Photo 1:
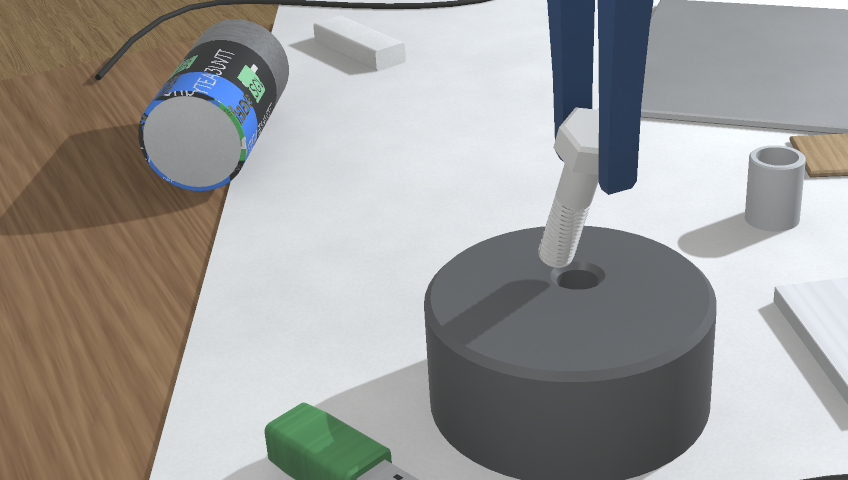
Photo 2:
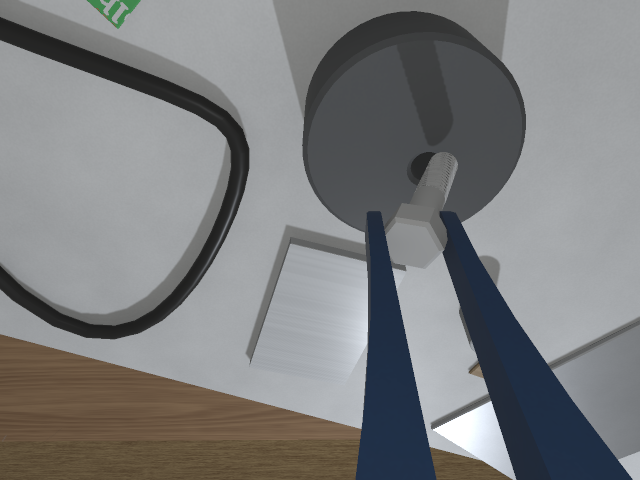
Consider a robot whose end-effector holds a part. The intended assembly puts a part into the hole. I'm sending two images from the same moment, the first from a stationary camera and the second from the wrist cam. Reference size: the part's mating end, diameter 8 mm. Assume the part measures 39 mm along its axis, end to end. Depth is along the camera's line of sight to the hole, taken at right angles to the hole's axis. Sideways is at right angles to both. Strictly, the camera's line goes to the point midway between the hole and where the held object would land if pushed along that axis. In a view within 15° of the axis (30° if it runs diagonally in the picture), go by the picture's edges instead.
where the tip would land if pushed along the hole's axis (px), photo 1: (555, 274)
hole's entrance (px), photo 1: (577, 275)
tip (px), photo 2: (443, 164)
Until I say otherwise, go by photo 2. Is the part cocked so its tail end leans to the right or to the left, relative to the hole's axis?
left
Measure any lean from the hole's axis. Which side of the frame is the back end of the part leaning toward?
Left
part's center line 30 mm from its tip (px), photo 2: (419, 222)
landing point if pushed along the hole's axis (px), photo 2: (440, 156)
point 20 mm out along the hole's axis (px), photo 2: (442, 205)
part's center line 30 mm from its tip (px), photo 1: (585, 160)
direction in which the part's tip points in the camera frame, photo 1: [-0.13, 0.65, 0.75]
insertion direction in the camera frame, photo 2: [0.00, -0.60, 0.80]
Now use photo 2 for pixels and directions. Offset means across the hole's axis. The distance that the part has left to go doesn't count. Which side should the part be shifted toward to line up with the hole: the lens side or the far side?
the far side
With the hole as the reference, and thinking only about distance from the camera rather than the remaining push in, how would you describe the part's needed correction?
Further from the camera
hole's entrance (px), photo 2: (427, 168)
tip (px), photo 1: (555, 255)
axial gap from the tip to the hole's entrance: 4.9 mm
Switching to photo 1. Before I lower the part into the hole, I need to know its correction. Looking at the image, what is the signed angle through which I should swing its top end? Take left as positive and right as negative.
12.1°
